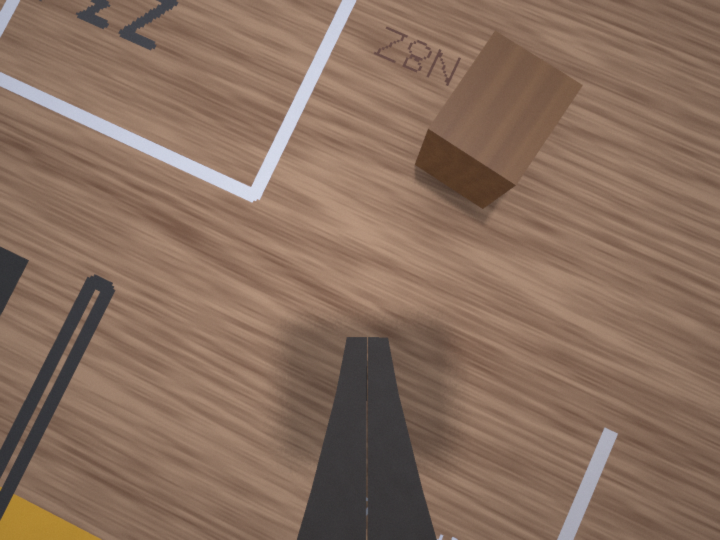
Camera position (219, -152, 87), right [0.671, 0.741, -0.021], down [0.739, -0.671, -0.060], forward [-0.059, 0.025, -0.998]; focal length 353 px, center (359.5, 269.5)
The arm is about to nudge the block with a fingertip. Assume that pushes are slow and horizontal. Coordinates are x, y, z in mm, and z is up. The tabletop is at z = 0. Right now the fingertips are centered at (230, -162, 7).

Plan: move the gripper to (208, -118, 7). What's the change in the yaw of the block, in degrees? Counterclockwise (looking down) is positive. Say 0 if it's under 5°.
-19

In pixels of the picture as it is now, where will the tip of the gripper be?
(443, 155)

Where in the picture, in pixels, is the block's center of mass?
(488, 129)

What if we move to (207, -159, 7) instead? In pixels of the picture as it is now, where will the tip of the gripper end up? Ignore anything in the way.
(307, 273)

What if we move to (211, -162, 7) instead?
(309, 295)
